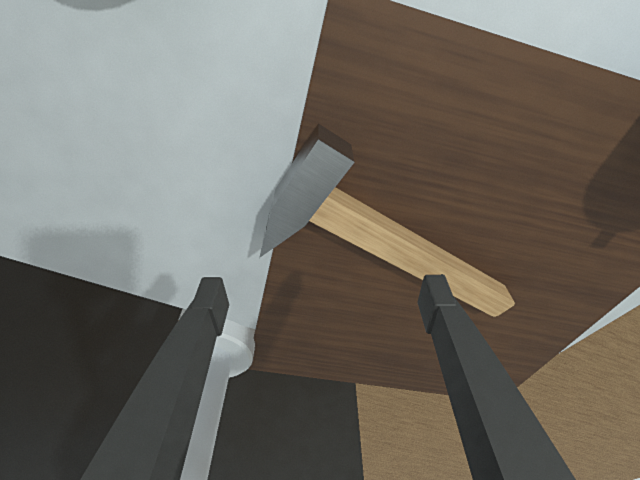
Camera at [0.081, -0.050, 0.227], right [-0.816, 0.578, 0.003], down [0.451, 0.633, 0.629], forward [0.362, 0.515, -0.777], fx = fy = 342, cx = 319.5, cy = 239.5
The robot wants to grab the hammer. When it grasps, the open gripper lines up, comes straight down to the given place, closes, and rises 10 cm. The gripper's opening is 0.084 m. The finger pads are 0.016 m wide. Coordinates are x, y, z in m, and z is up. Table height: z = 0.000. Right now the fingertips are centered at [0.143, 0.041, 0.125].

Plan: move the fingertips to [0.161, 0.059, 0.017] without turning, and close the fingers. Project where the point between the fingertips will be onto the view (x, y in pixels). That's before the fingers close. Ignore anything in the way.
[316, 203]

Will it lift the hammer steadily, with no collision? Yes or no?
Yes

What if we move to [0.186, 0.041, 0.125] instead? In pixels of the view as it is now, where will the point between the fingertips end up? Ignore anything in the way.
[250, 325]

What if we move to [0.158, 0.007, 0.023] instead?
[271, 148]
